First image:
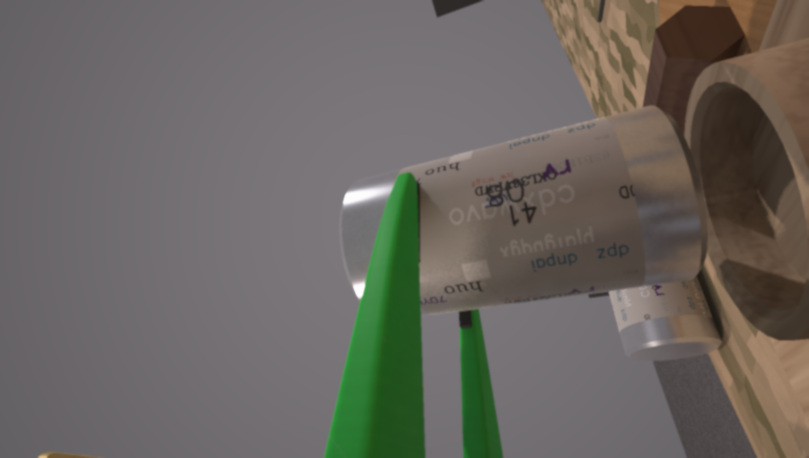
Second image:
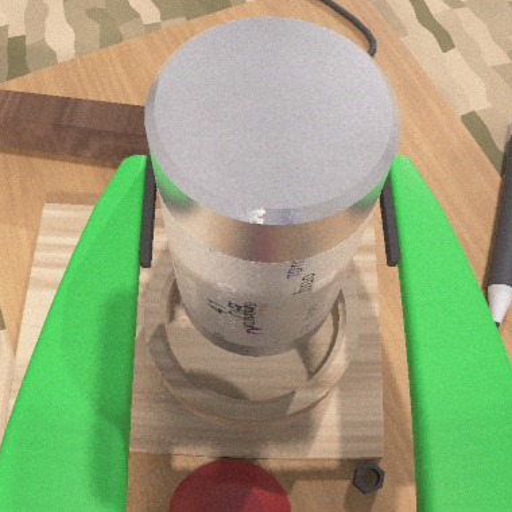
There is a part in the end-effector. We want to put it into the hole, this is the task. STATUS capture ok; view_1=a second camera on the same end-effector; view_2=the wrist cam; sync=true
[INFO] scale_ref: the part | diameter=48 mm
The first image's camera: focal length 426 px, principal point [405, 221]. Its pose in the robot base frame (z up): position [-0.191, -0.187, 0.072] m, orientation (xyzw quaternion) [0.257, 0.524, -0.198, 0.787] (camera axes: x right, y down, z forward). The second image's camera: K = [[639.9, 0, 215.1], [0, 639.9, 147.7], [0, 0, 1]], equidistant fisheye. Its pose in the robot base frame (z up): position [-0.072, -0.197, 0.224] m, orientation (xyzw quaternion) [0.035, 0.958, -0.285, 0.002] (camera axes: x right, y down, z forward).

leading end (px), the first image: [674, 191]
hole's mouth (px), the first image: [735, 200]
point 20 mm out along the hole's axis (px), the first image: [648, 216]
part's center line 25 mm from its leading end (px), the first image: [576, 210]
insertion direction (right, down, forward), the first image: [0.93, -0.20, -0.32]
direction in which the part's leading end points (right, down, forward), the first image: [0.93, -0.20, -0.32]
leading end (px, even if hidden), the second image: [257, 283]
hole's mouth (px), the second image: [252, 312]
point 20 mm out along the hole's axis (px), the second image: [254, 291]
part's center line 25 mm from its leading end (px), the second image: [260, 250]
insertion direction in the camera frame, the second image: [0.02, 0.55, 0.84]
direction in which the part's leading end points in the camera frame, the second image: [0.02, 0.55, 0.84]
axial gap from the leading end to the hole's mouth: 12.4 mm
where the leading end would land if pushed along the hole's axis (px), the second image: [256, 296]
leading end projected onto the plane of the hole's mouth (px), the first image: [727, 180]

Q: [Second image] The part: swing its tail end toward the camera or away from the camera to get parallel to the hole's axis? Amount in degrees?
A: 0°

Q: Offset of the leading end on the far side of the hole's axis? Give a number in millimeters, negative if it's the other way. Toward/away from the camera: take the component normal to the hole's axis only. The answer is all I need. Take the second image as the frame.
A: 5.6

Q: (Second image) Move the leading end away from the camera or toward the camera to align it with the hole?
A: toward
